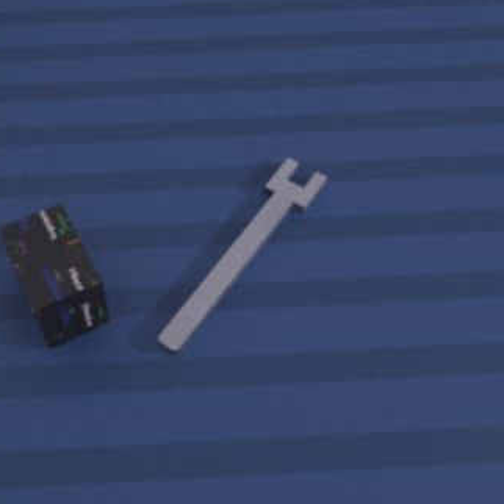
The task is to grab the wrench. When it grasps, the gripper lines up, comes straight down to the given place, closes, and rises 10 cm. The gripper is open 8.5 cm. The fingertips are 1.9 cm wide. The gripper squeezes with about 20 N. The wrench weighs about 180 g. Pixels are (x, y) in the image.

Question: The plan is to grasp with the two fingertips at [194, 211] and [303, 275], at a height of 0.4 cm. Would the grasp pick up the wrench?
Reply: Yes.
